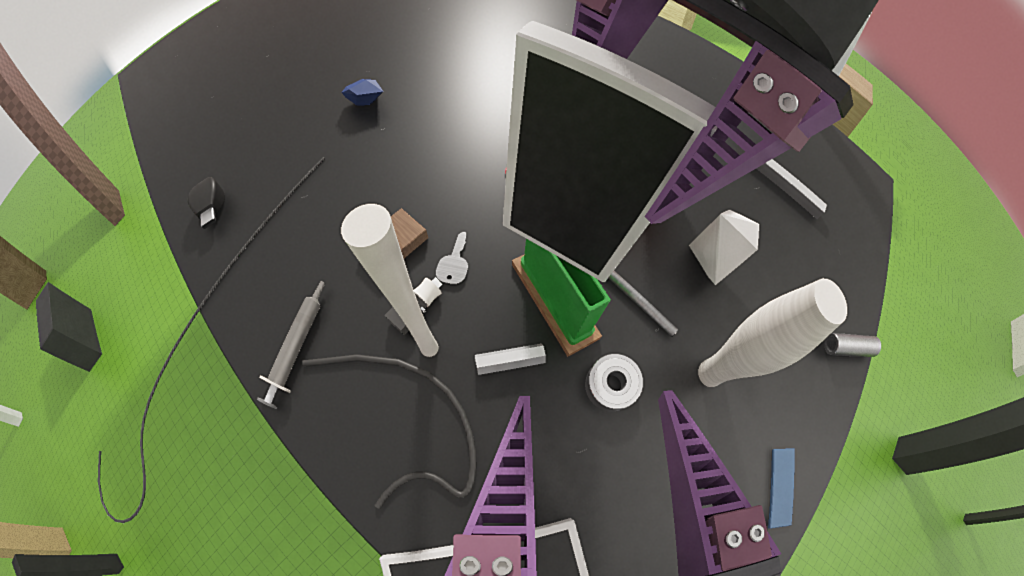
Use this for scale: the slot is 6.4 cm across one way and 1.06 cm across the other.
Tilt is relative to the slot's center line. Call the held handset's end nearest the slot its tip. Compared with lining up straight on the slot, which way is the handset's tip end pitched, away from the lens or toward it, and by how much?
Away from the lens, 6°
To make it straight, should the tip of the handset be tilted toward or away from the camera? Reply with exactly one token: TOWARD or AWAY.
TOWARD
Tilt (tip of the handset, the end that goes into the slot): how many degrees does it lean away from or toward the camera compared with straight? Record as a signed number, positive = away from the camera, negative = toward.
6°
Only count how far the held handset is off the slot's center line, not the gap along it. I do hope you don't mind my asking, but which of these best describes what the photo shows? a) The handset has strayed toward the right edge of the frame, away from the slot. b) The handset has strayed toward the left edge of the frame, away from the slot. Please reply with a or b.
b
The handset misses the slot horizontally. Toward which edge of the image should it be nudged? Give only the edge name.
right
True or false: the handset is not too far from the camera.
True
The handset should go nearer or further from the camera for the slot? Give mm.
Further, 5 mm.
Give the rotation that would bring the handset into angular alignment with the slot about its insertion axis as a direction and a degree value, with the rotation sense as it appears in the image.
clockwise 31 deg
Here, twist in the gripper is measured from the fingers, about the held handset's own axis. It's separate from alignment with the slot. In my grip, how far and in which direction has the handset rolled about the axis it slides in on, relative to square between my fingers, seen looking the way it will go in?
28° counterclockwise
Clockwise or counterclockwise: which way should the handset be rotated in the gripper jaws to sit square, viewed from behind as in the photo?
Clockwise
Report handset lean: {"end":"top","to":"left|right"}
{"end":"top","to":"right"}
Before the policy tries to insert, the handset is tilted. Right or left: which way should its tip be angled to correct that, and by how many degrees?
Right, 3 degrees
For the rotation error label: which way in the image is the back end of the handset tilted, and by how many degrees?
Right, 3°
